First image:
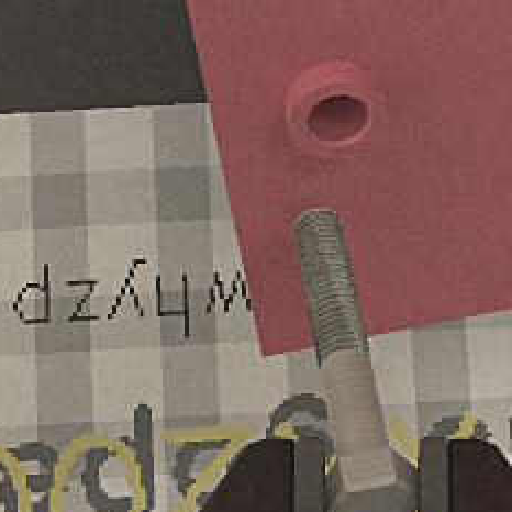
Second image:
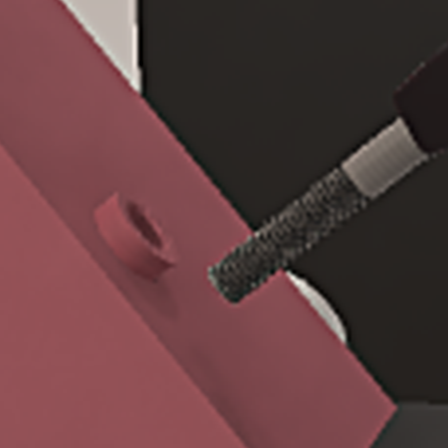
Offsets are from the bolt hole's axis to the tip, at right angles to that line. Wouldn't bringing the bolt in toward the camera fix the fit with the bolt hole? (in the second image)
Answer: No
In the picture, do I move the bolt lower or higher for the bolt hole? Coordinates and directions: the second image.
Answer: Move it higher in the picture.
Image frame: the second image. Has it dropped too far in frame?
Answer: Yes
